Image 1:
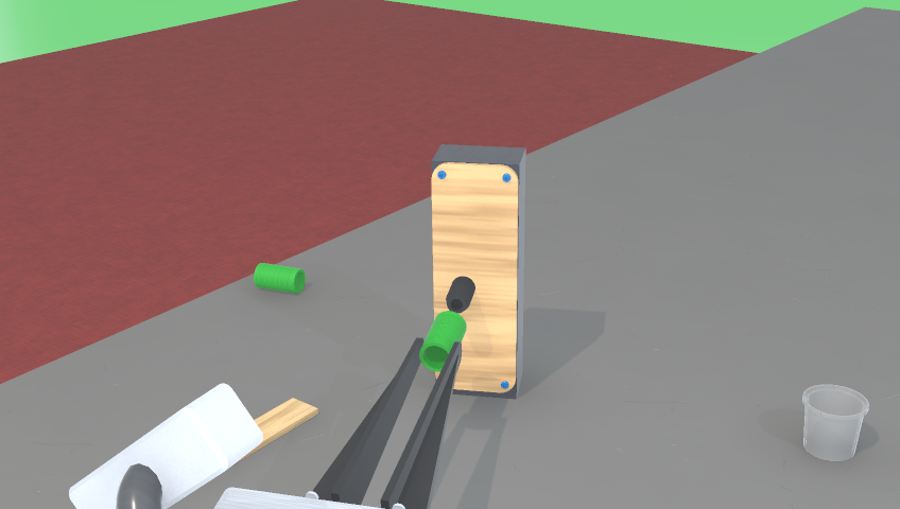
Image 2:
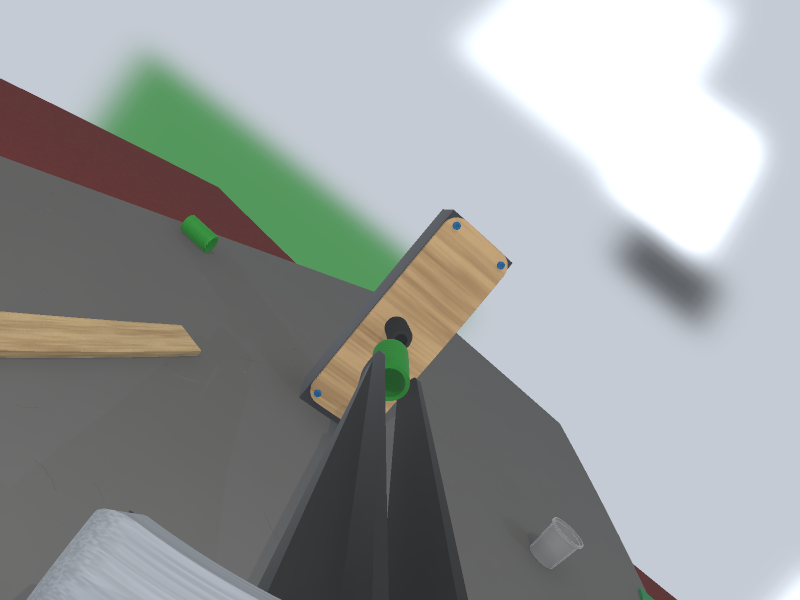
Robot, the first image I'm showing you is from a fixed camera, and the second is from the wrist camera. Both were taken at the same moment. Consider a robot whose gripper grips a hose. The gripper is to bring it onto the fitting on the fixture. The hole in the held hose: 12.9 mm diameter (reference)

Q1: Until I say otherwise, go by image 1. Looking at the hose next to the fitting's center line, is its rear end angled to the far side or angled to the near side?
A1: Far side
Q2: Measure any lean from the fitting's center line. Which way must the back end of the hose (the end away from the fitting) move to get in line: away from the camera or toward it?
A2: Toward it
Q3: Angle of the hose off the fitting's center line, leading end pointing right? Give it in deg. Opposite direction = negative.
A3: 1
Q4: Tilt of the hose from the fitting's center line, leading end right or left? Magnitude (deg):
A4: Right, 1°
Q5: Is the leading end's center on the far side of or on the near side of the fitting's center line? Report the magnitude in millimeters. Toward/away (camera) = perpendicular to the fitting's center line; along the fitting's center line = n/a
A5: Far side, 7.3 mm
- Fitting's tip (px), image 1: (456, 304)
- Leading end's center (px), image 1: (450, 324)
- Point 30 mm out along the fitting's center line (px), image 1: (445, 331)
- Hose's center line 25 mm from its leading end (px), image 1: (438, 352)
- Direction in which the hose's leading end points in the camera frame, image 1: [0.23, -0.47, 0.85]
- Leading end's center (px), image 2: (390, 355)
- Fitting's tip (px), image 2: (401, 340)
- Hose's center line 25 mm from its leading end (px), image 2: (389, 378)
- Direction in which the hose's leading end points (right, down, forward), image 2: [0.00, -0.26, 0.97]
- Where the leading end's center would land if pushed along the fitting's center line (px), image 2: (388, 349)
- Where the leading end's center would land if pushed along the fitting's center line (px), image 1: (453, 317)
